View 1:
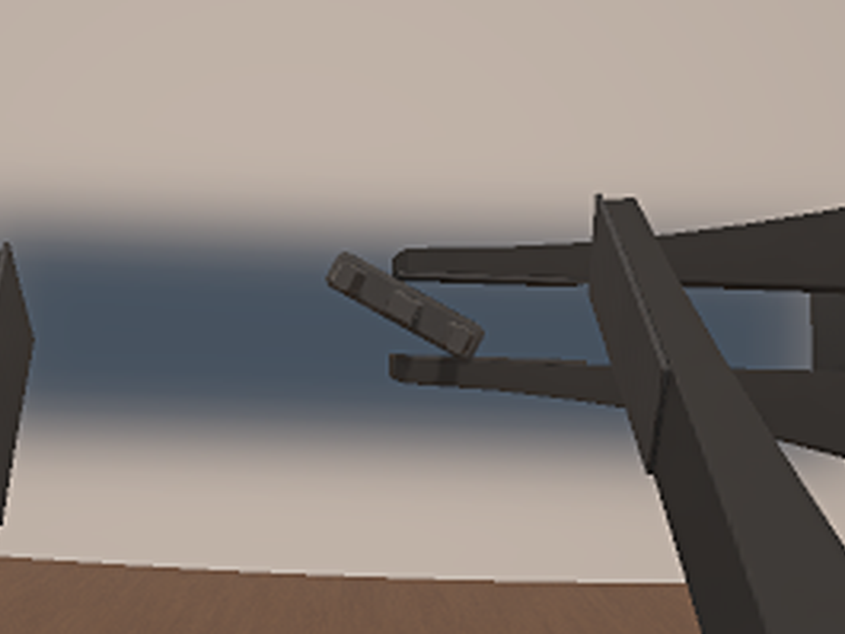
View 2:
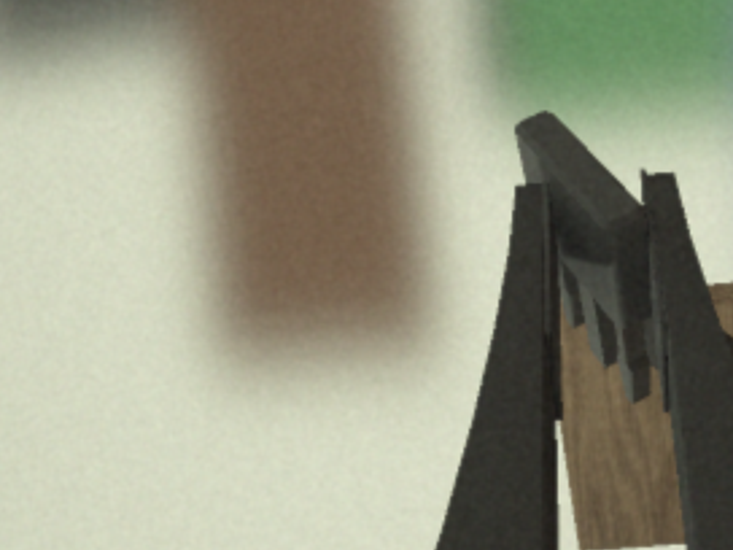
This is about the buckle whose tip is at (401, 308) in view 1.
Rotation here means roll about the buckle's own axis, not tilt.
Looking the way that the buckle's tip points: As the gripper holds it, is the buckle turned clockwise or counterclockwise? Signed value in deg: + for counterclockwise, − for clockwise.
27
